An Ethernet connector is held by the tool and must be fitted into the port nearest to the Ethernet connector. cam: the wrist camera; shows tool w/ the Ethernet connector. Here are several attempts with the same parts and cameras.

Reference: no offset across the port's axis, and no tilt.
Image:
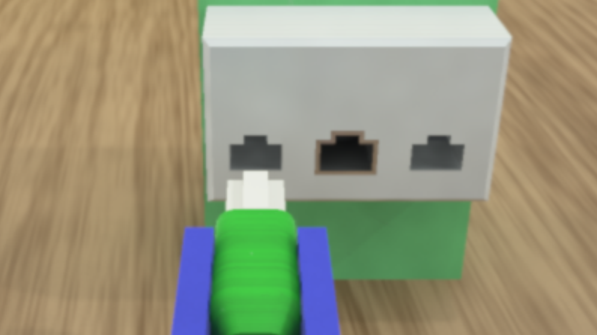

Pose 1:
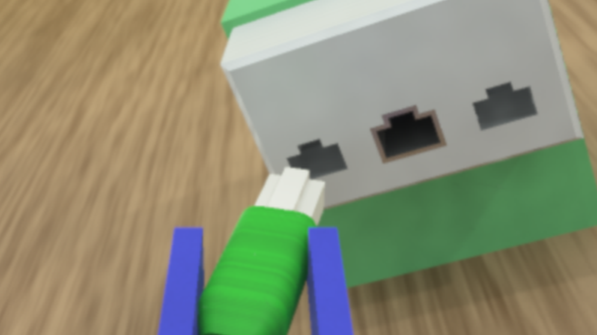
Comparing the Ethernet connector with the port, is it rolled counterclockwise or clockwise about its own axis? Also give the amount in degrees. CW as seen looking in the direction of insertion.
clockwise, 22 deg
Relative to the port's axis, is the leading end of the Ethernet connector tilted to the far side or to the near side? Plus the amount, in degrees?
near side, 2 deg
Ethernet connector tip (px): [297, 190]
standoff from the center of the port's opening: 10.3 mm

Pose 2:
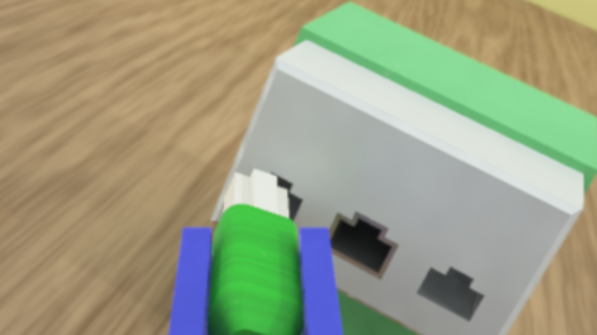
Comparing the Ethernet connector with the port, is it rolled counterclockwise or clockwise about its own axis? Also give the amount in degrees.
clockwise, 1 deg
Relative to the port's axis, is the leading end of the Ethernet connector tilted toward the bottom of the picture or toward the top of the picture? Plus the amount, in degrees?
up, 10 deg
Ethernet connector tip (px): [255, 193]
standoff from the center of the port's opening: 2.6 mm
